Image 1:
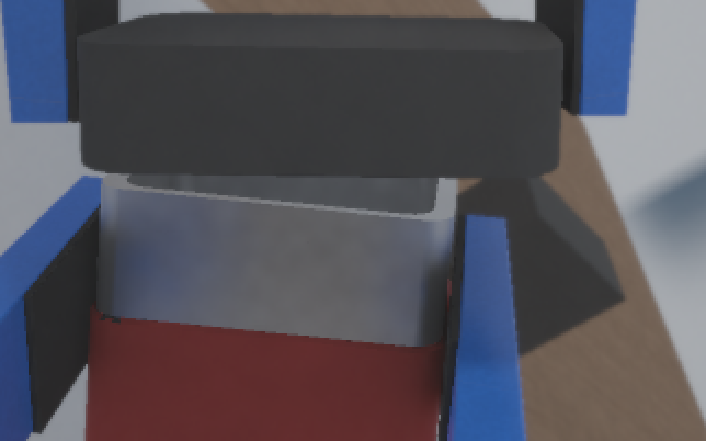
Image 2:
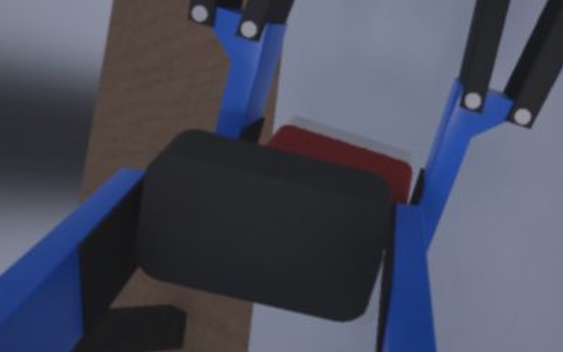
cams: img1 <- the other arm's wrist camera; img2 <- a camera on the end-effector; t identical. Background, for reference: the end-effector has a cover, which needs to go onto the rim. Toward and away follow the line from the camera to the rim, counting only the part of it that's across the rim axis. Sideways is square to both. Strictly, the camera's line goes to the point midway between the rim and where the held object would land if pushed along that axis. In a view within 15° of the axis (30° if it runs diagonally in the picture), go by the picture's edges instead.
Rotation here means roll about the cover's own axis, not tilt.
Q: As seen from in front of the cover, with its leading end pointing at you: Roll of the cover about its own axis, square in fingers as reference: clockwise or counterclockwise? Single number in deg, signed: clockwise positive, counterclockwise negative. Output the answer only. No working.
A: -7
